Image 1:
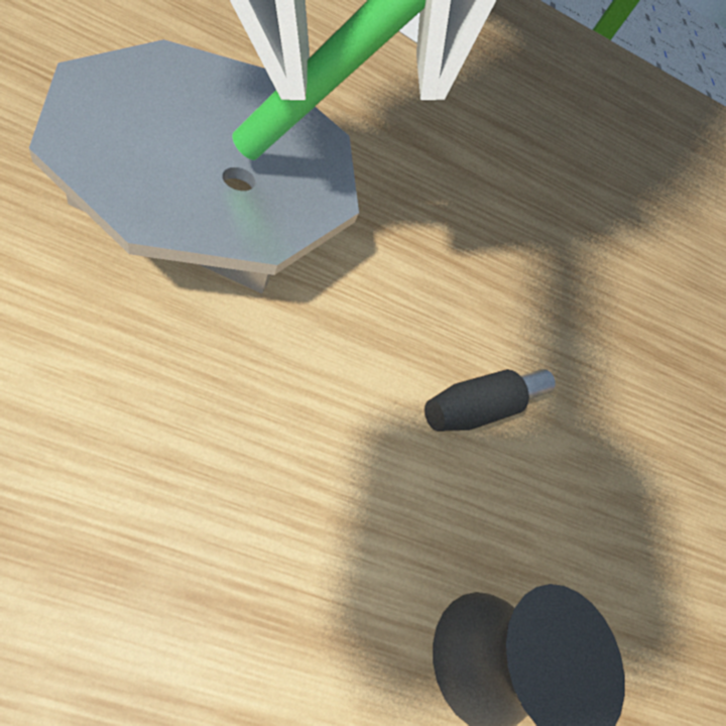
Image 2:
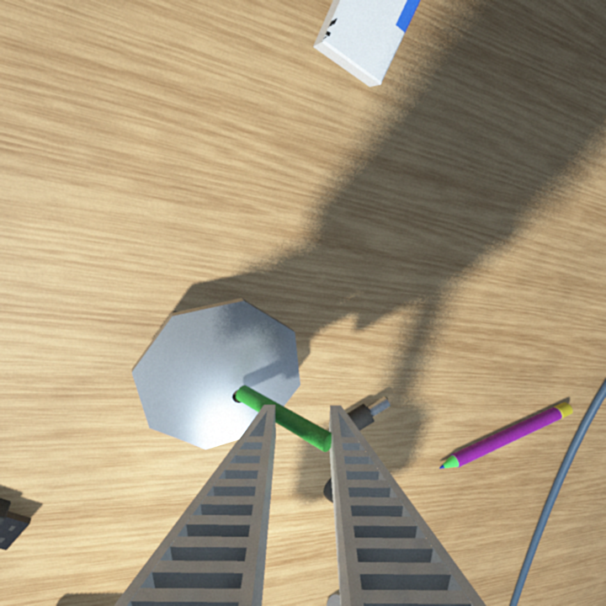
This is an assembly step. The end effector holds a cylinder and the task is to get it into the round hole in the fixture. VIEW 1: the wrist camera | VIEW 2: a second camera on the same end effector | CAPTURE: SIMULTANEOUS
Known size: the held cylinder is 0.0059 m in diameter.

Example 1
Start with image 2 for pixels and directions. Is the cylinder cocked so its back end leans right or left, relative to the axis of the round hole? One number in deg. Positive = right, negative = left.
29.1
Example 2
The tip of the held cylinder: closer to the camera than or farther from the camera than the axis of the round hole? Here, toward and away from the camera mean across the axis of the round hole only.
closer
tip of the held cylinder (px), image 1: [245, 145]
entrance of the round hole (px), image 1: [239, 178]
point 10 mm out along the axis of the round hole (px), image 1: [246, 133]
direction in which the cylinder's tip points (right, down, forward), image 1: [-0.76, 0.34, 0.56]
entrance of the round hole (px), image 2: [240, 396]
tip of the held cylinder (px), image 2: [242, 392]
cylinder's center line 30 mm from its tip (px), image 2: [305, 429]
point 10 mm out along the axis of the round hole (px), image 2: [245, 412]
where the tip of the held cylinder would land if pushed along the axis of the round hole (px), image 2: [240, 386]
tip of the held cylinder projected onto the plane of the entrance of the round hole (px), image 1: [242, 164]
